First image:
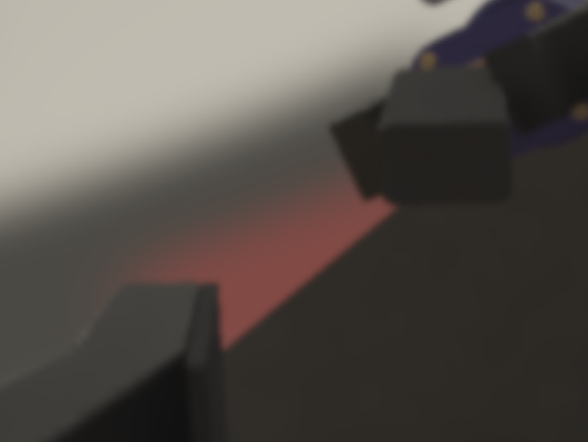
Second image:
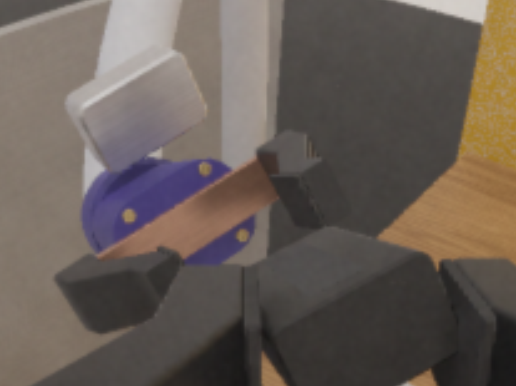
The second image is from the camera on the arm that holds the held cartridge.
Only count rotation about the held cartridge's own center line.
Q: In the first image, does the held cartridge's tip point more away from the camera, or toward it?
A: toward
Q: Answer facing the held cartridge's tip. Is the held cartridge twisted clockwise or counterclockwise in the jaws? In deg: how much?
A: clockwise, 25°
